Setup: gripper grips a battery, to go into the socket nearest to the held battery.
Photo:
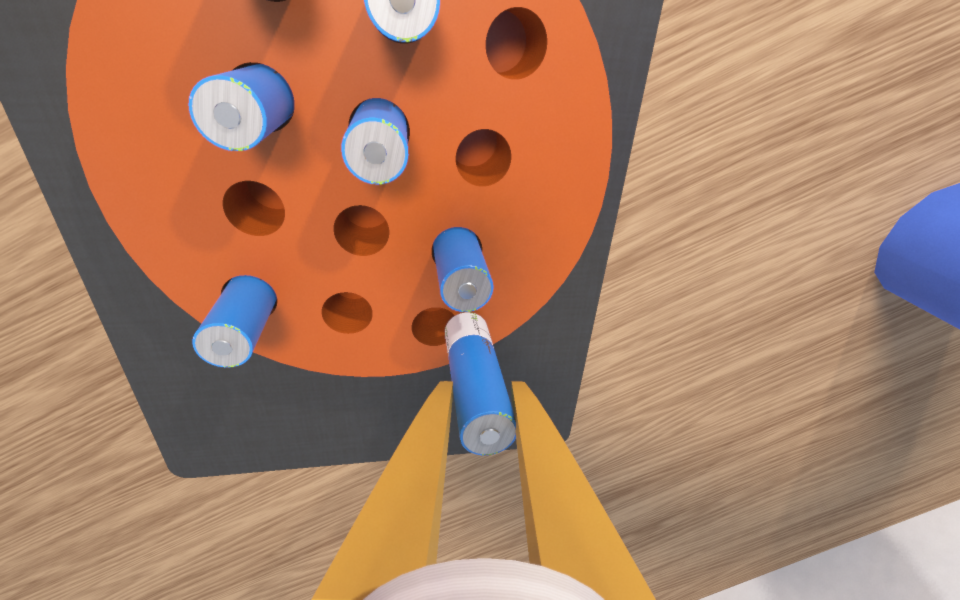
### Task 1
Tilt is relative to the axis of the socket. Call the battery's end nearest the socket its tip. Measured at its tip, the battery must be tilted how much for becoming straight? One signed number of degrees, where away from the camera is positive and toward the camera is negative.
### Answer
-3°
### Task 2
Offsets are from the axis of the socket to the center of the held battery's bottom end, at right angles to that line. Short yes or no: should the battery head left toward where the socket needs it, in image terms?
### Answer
Yes
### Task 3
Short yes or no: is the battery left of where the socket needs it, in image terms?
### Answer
No
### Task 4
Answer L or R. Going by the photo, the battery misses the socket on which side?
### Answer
R
